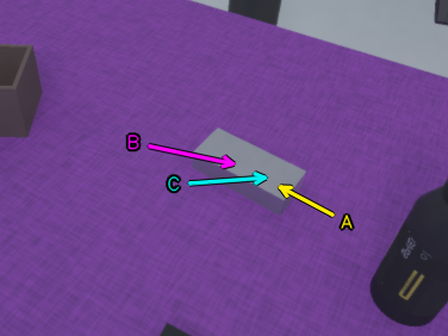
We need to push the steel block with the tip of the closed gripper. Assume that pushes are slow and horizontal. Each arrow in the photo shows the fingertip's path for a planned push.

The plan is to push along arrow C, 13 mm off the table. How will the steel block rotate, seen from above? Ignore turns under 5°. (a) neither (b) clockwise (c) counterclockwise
c
